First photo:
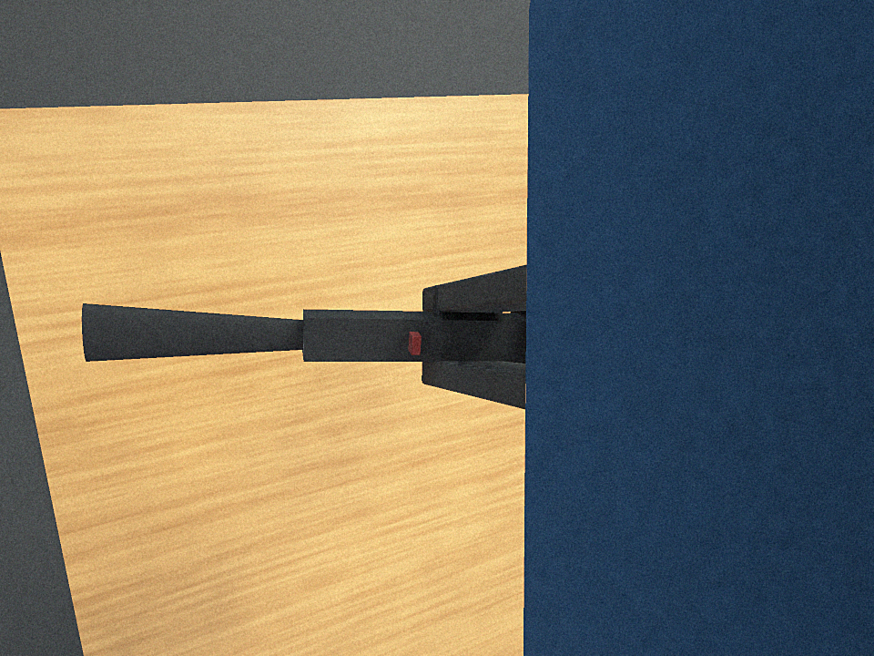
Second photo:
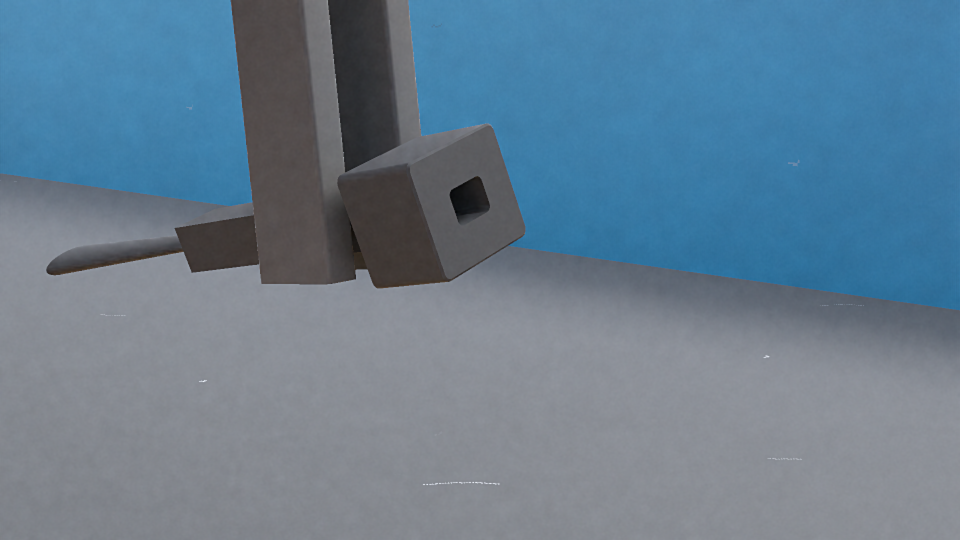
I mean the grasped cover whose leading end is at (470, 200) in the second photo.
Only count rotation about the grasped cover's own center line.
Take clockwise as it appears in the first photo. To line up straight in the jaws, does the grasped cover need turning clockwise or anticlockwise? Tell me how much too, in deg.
15° anticlockwise
